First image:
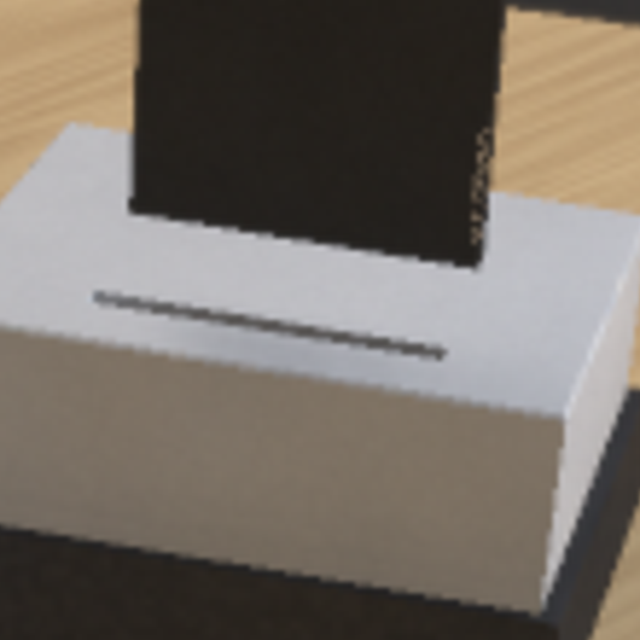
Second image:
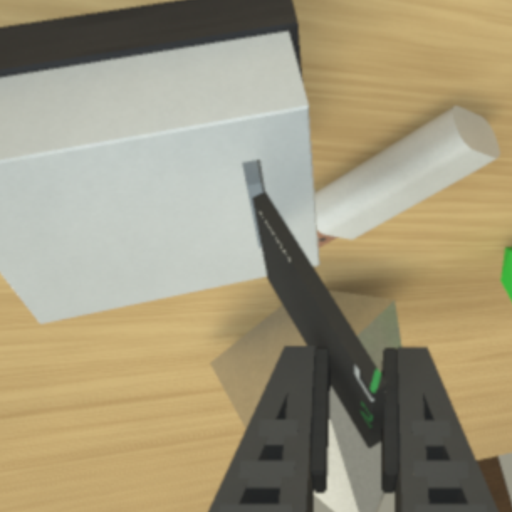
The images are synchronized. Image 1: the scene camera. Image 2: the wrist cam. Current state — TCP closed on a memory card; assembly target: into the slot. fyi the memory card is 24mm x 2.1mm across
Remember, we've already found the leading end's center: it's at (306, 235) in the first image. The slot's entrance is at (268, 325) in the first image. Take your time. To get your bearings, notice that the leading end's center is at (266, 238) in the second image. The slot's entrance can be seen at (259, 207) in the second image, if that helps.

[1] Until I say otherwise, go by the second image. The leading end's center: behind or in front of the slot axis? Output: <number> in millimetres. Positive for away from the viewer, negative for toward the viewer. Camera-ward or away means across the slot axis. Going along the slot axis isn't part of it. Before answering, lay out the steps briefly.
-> The second image: leading end at (266, 238), slot at (259, 207)
The first image: leading end at (306, 235), slot at (268, 325)
Let g be the gap along the axis, d the offset away from the second image's camera, and s the offset to the right in the second image
s ≈ 0.0 mm
In the second image it looks 4.7 mm out along the axis: 0.84 g + 0.54 d = 4.7
In the first image it looks 1.9 mm across the axis (right is positive): -0.99 d - 0.13 s = 1.9
Solving: g = 6.8 mm, d = -1.9 mm
Answer: -1.9
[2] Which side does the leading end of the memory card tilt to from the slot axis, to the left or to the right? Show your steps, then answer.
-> Leading end at (266, 238)
30 mm back along its center line: (369, 407)
If it were straight, that would be at (307, 432)
The difference has a component of 65.9 px to the right
At about 7.66 px/mm, that's 65.9 / 7.66 = 8.6 mm
Its rear end leans asin(8.6 / 30) = 17° that way, so its leading end points to the left
Answer: Left
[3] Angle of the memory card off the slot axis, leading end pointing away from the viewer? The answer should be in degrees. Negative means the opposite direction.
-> 0
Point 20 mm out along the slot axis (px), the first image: (301, 43)
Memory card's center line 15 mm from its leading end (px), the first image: (319, 46)
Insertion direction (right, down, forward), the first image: [-0.14, 0.94, 0.30]
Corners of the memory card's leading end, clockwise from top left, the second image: (251, 196), (265, 190), (278, 272), (266, 278)
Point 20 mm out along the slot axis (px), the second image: (284, 322)
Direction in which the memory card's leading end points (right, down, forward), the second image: [-0.52, -0.74, 0.42]
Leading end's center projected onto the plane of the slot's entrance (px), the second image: (258, 200)
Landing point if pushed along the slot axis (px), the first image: (295, 329)
